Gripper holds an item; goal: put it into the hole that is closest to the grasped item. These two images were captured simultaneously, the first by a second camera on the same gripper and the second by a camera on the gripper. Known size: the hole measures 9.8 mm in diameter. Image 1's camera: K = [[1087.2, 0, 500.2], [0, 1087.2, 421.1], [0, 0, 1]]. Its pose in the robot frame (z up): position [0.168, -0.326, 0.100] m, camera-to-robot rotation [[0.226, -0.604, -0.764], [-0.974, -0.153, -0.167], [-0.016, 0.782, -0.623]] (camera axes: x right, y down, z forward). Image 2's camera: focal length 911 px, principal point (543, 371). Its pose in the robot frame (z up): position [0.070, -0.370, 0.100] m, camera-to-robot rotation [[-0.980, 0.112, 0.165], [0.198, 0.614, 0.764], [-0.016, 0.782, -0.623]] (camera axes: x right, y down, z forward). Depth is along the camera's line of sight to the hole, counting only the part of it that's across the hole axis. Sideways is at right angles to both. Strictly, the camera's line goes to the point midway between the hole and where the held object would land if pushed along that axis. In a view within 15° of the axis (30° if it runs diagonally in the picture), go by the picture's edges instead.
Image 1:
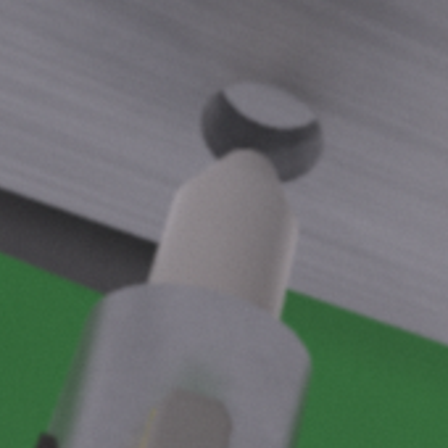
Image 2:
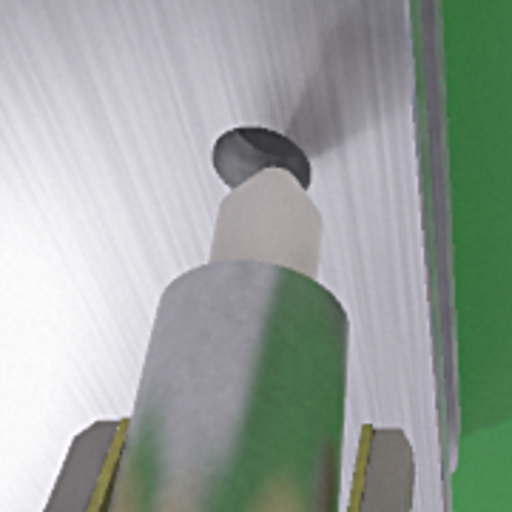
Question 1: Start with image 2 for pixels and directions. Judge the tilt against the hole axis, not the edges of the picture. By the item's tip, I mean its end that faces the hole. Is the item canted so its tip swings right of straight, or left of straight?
Left
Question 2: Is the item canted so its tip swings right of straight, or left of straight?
Left
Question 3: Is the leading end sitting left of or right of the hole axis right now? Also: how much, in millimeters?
1.8 mm right
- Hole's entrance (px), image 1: (262, 135)
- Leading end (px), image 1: (249, 168)
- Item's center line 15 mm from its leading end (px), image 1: (211, 312)
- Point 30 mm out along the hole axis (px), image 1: (190, 425)
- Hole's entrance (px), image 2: (262, 166)
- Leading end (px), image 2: (276, 183)
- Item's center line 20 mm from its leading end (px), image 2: (254, 335)
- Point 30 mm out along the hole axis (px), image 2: (184, 407)
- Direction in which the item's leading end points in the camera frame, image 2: [-0.09, -0.78, 0.62]
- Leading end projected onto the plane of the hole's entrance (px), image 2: (280, 168)
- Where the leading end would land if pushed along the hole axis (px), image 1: (253, 151)
